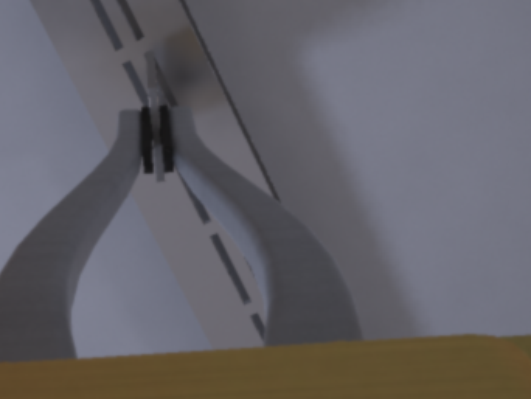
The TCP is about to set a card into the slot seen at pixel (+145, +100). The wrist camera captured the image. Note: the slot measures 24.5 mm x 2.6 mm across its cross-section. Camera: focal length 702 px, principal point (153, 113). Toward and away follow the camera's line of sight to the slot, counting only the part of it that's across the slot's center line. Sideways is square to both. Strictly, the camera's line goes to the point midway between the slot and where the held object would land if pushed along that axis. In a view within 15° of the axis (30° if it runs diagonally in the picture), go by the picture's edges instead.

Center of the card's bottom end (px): (153, 92)
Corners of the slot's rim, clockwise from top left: (122, 64), (130, 60), (168, 136), (160, 140)
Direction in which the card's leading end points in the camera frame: [-0.02, -0.35, 0.94]
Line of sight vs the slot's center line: 16°
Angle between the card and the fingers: 0°
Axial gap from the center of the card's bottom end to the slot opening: 2.1 mm
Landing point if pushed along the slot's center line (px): (154, 90)

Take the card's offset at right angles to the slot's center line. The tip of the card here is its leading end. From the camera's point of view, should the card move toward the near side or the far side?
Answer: Toward the far side.

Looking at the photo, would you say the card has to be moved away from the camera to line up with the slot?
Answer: Yes

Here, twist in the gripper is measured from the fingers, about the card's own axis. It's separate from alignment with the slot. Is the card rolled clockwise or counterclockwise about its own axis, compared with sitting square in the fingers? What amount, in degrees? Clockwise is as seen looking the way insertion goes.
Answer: Counterclockwise, 1°

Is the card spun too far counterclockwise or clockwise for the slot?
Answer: Clockwise

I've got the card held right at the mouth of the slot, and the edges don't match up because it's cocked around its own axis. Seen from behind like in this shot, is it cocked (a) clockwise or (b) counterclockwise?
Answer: a
